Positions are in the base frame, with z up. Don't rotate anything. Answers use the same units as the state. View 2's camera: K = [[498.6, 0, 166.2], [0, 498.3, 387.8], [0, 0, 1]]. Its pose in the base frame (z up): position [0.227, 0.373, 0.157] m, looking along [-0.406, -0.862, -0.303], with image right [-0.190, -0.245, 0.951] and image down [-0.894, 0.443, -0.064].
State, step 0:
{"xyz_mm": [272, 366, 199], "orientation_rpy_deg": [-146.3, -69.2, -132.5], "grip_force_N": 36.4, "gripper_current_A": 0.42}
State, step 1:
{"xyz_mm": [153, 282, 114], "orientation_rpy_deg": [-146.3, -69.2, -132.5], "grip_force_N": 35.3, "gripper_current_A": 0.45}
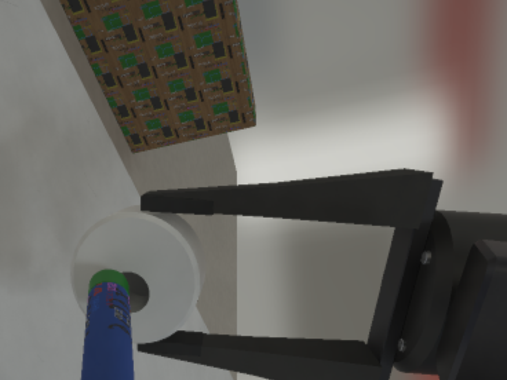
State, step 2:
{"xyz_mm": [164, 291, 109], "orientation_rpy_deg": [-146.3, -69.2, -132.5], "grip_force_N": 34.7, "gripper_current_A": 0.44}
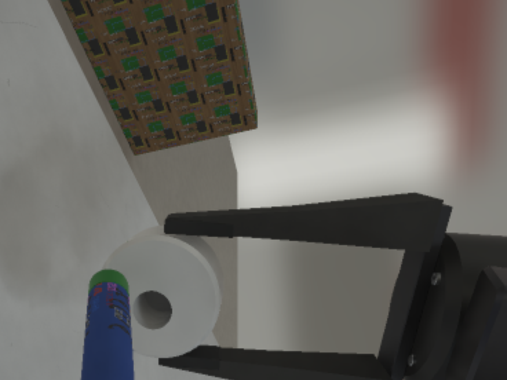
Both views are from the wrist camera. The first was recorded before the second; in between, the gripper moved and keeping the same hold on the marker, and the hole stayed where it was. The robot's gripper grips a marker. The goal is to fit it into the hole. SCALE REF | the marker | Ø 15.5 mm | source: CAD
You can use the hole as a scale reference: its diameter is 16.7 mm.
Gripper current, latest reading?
0.44 A

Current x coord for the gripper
164 mm
